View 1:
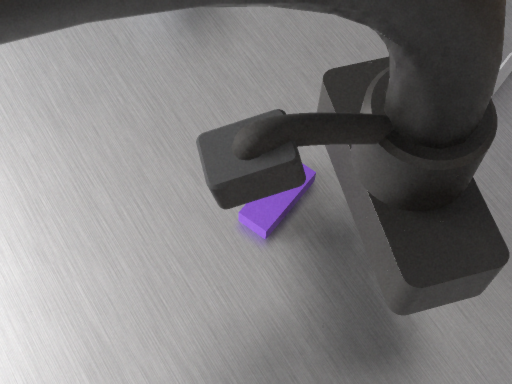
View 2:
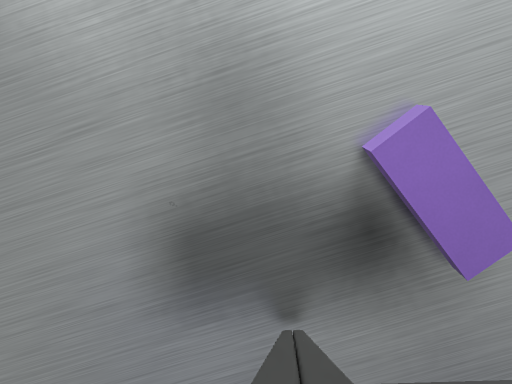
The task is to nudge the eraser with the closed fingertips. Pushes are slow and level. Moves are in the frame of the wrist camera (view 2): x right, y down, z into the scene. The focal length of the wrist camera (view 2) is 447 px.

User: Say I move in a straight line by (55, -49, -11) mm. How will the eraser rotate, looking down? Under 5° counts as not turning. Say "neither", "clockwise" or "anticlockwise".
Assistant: anticlockwise
